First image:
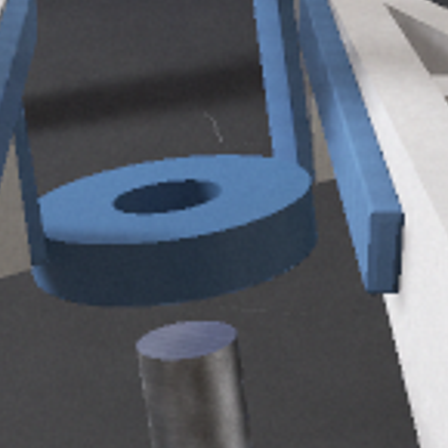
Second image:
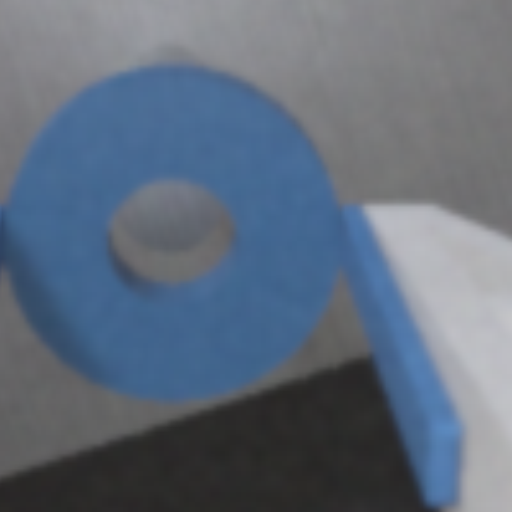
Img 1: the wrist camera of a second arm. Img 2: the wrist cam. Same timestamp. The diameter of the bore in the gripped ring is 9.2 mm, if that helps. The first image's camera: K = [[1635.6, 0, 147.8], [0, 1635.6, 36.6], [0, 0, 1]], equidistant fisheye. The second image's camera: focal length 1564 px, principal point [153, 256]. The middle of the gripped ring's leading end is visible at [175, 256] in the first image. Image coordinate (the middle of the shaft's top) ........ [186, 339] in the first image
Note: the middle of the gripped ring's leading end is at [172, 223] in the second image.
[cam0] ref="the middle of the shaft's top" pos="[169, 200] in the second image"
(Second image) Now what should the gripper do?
It's lined up and straight, so guide it straight on.
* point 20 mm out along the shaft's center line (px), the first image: [153, 111]
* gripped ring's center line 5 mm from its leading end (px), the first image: [167, 199]
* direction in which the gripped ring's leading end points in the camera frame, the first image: [0.14, 0.97, 0.18]
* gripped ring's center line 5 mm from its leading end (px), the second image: [172, 242]
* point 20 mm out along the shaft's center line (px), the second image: [170, 277]
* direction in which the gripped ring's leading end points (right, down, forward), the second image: [0.01, -0.29, 0.96]
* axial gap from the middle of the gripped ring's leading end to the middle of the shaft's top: 7.4 mm
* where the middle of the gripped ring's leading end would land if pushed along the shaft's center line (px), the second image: [171, 198]
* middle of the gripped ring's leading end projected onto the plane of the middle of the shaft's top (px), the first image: [187, 338]
